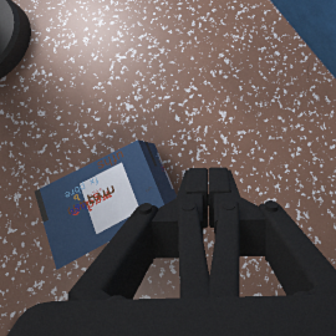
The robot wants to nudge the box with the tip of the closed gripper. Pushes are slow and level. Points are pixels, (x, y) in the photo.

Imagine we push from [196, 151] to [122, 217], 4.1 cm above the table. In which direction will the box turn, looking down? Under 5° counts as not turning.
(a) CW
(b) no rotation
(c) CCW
a
